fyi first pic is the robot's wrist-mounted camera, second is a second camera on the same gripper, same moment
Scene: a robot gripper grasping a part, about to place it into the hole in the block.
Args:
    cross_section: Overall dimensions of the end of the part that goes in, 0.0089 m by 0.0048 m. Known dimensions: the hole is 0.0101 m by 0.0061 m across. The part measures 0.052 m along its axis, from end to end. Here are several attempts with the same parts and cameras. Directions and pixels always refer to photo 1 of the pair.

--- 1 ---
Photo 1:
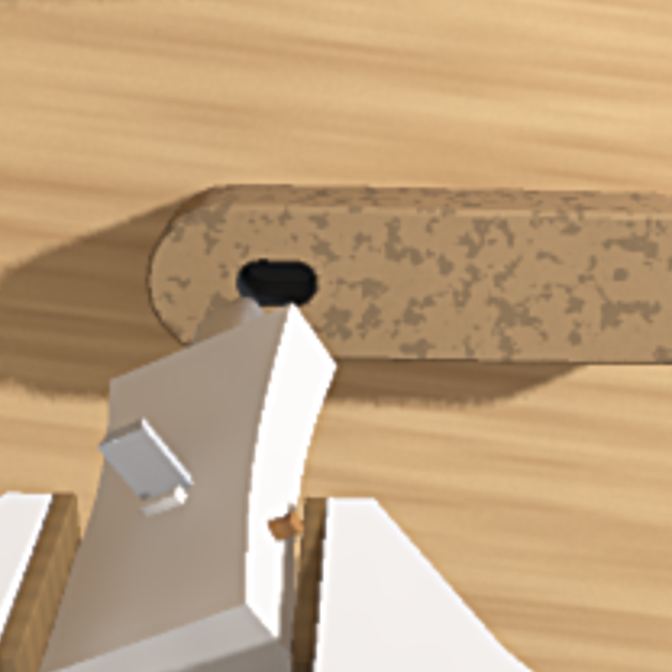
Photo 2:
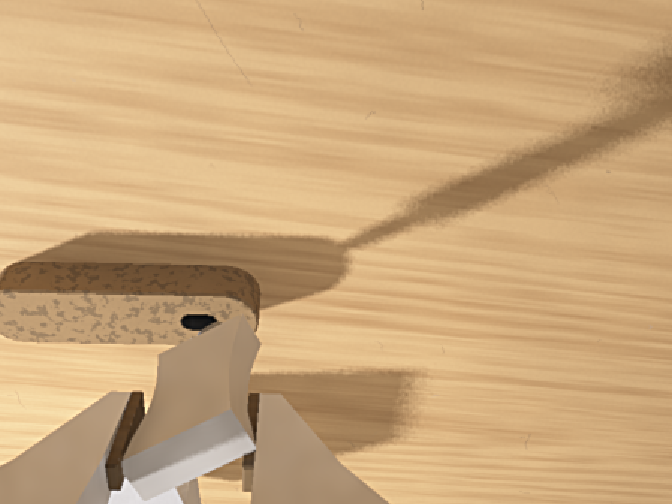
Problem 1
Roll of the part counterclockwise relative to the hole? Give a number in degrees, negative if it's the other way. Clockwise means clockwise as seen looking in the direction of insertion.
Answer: 29
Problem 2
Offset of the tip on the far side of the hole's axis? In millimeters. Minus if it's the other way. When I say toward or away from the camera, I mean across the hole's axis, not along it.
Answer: 3.5
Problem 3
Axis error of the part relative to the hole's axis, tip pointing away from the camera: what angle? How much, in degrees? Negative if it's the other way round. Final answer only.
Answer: -18

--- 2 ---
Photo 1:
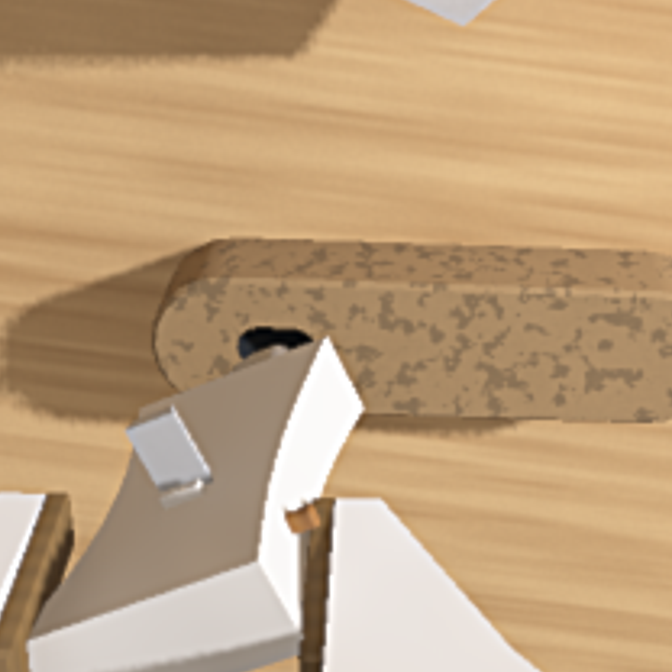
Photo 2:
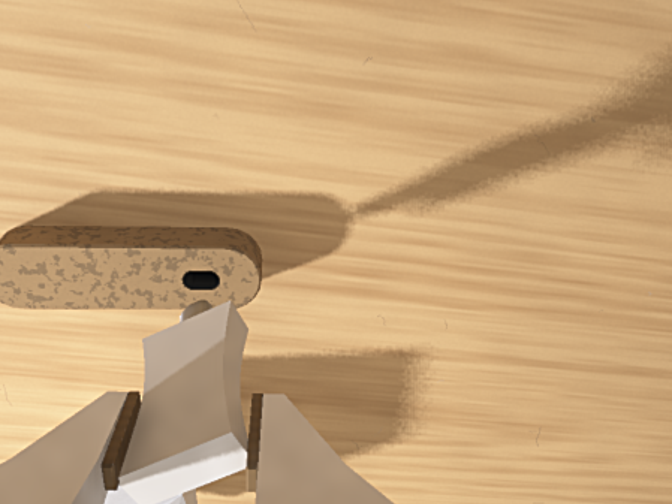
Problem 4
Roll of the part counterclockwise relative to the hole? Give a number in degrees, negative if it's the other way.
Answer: 26
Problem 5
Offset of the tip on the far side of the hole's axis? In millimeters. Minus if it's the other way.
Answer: -2.9
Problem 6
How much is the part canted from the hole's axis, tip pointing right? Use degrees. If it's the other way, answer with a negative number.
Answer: 4
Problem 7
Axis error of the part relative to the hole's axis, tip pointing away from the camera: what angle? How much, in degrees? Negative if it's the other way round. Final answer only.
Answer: 3

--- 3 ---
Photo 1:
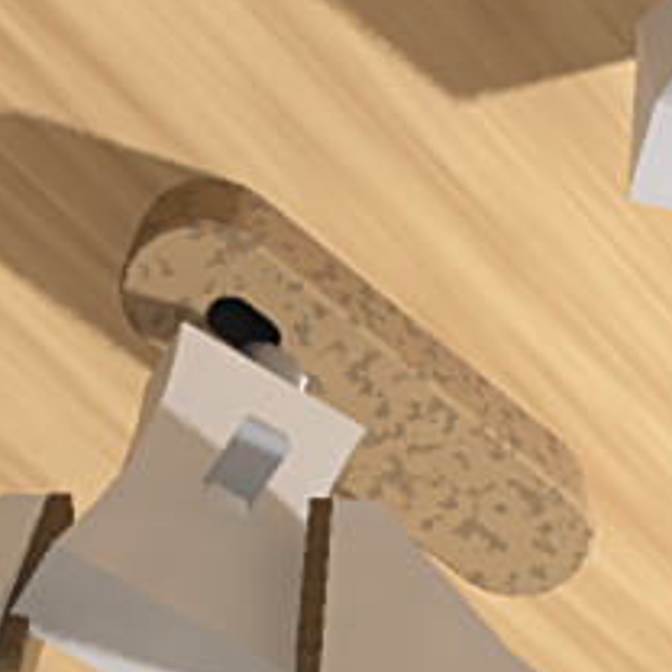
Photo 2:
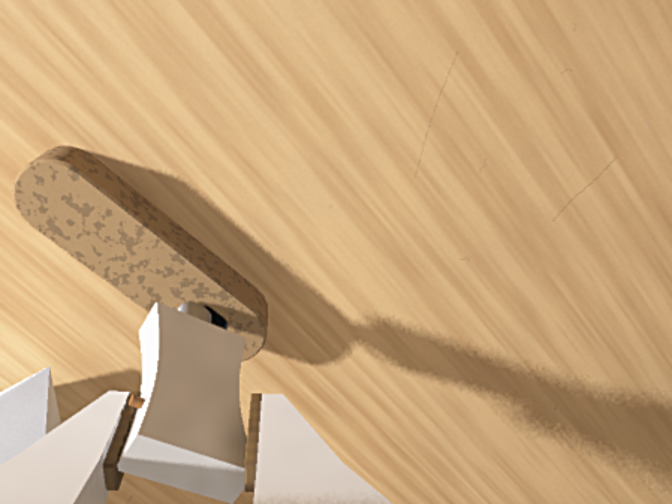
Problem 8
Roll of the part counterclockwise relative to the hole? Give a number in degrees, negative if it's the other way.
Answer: 12
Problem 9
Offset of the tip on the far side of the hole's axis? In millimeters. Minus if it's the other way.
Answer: 3.3
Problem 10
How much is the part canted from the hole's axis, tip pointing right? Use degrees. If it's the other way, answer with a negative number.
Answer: 7
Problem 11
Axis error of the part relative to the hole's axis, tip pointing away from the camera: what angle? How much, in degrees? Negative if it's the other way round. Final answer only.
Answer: 3
